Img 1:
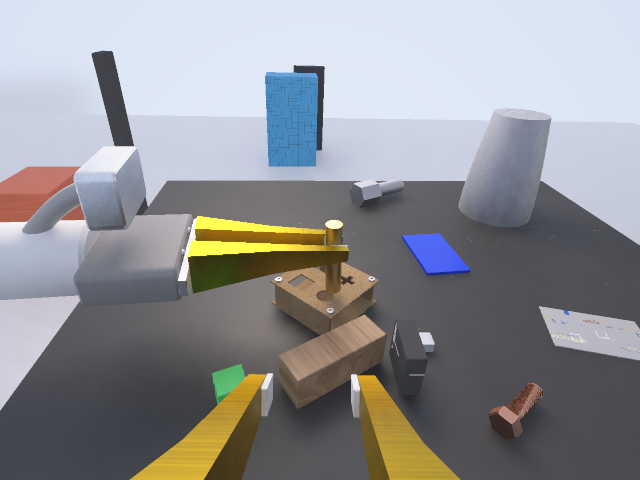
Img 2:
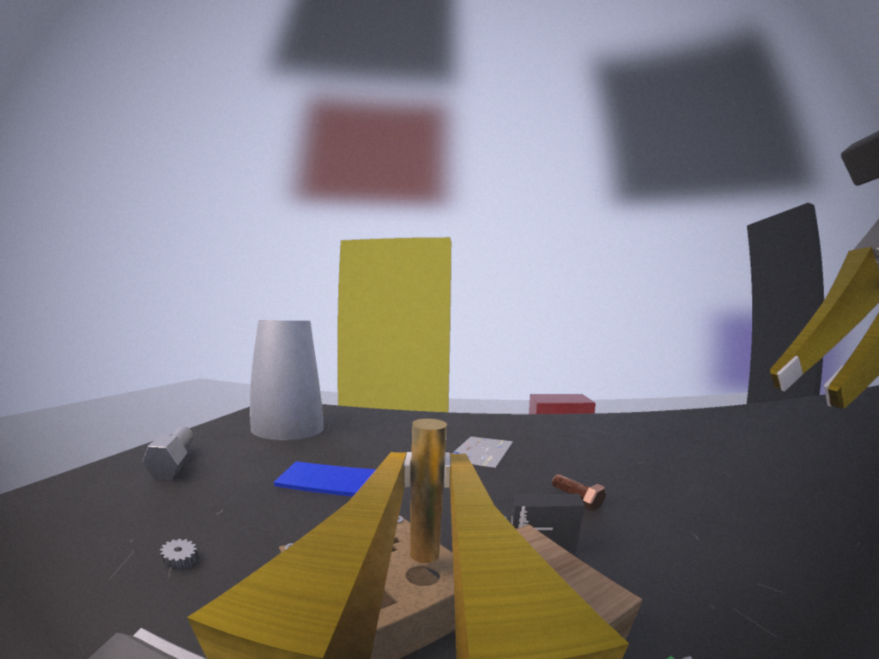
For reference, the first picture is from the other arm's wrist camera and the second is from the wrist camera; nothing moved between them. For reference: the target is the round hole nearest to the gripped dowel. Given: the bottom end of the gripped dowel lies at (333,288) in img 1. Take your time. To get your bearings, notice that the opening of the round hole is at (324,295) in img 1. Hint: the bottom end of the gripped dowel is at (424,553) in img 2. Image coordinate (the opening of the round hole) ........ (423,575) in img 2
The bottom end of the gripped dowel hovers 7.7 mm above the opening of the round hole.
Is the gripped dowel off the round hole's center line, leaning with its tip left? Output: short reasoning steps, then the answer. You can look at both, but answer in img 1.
Tip at (333,288)
50 mm back along its center line: (333,242)
If it were straight, that would be at (336,241)
The difference has a component of 2.1 px left
At about 1.2 px/mm, that's 2.1 / 1.2 = 1.8 mm
Its rear end leans asin(1.8 / 50) = 2° that way, so its tip points right
=> no
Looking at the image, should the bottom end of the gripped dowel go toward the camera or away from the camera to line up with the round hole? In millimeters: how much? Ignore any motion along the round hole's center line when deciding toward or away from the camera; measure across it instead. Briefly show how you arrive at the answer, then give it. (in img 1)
Img 1: tip at (333,288), round hole at (324,295)
Img 2: tip at (424,553), round hole at (423,575)
Let g be the gap along the axis, d the offset away from img 1's camera, and s the offset to the right in img 1
s ≈ 7.0 mm
In img 1 it looks 6.8 mm out along the axis: 0.77 g + 0.63 d - 0.01 s = 6.8
In img 2 it looks 0.5 mm across the axis (right is positive): -0.96 d + 0.26 s = 0.5
Solving: g = 7.8 mm, d = 1.4 mm
=> toward, 1.4 mm
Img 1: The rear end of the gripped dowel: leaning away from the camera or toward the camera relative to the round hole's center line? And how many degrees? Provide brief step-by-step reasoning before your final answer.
If it were straight, the gripped dowel would be seen about 52° from end-on
It's seen about 50° from end-on
Its rear end leans 52 - 50 = 2° toward the camera, so its tip points away from the camera
=> toward, 2°
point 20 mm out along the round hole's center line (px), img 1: (325,278)
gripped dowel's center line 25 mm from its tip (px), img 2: (426,511)
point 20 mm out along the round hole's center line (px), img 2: (423,542)
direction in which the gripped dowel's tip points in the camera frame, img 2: [-0.04, 1.00, 0.06]
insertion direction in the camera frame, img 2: [-0.02, 1.00, 0.02]
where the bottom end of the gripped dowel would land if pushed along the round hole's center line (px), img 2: (424,566)
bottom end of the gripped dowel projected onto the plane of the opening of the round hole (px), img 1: (332,295)
